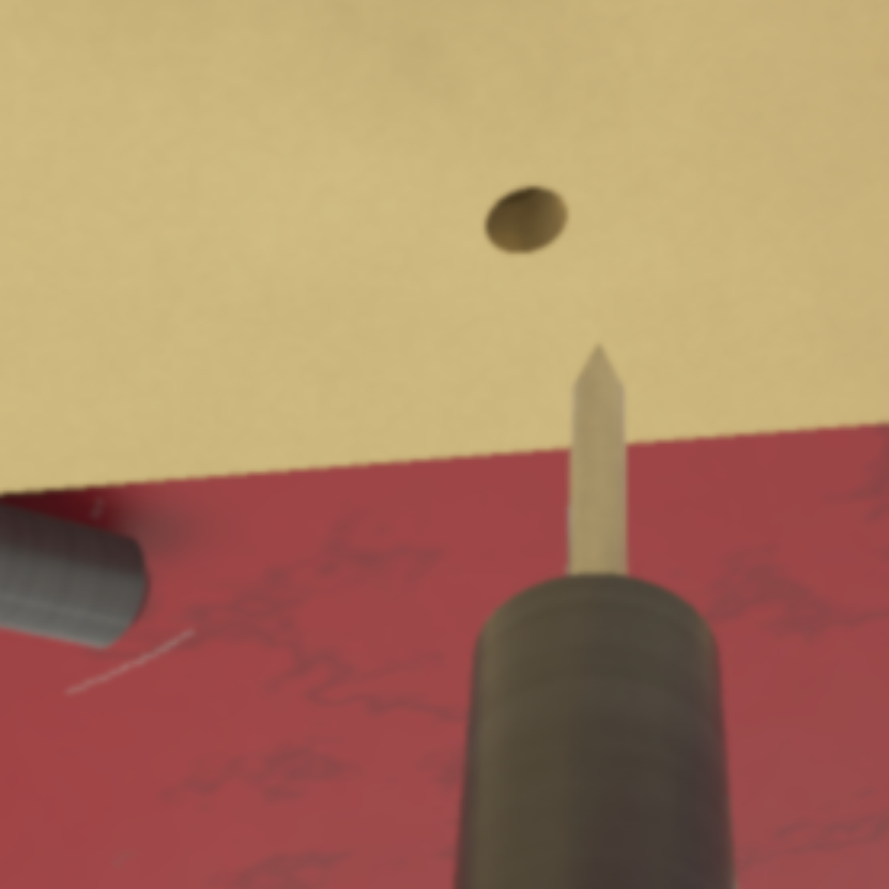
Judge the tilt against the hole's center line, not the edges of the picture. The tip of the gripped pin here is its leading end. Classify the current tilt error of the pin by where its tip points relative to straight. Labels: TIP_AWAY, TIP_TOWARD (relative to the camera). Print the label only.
TIP_AWAY
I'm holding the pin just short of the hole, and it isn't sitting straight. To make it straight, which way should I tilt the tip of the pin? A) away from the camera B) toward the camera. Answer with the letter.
B
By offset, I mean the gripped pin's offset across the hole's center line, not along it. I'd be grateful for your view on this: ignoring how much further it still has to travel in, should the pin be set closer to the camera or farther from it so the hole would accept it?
closer
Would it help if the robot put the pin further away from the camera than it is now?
No
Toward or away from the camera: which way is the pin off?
Away from the camera
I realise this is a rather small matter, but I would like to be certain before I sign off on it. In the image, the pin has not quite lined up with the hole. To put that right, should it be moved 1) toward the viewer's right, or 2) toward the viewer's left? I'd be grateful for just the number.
2
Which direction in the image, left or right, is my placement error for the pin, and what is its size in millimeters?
Right, 1.2 mm
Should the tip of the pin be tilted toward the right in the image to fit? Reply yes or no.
no
